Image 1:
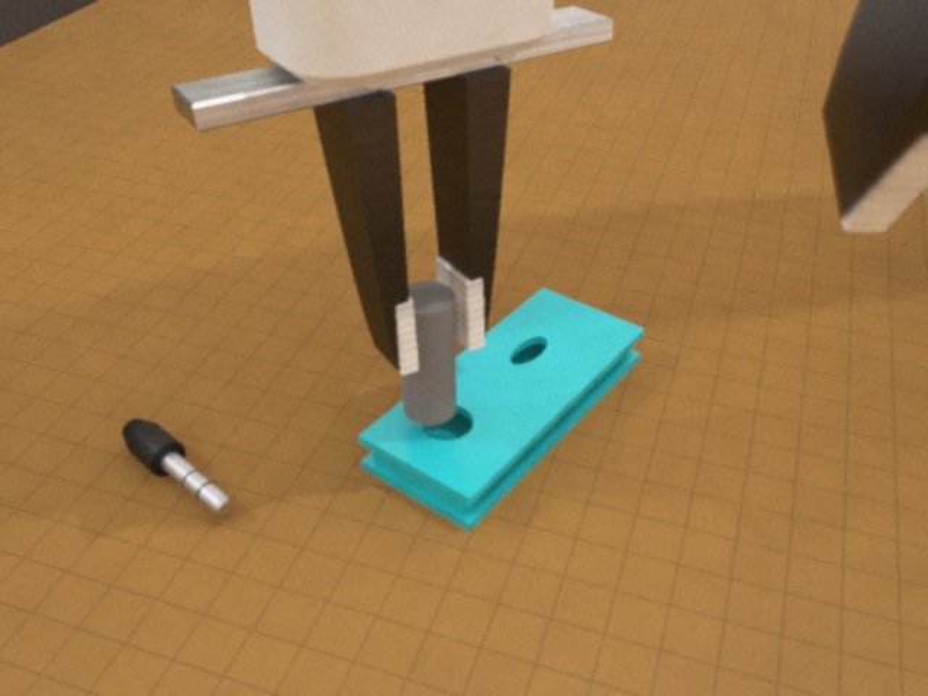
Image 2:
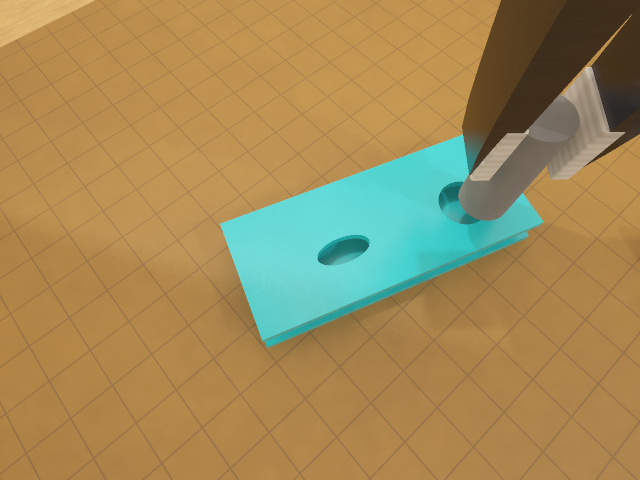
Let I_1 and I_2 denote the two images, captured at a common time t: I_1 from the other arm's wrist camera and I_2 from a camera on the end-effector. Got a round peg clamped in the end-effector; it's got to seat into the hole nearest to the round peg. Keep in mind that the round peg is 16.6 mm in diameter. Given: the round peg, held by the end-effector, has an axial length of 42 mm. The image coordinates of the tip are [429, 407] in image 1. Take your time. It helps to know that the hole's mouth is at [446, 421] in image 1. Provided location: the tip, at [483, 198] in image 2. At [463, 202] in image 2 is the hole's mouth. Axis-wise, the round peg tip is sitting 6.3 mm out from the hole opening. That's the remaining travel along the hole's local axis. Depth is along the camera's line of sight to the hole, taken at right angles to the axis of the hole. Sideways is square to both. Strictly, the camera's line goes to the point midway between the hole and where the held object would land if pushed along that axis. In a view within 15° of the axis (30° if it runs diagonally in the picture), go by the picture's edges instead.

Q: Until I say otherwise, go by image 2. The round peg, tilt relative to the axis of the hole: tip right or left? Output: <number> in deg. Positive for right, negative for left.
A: 0

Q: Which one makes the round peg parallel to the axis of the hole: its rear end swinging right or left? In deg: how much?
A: 0 degrees

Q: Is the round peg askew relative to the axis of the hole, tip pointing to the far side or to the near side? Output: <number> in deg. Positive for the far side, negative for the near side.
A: 0

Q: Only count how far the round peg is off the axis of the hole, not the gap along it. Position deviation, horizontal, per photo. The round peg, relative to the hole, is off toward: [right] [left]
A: Right

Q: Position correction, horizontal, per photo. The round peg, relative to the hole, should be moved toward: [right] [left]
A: Left
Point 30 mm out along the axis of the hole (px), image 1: [445, 346]
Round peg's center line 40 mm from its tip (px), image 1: [426, 301]
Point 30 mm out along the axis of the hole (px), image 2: [496, 151]
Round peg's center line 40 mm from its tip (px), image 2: [541, 118]
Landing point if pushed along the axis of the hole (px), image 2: [476, 207]
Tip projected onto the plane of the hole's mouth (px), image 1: [430, 422]
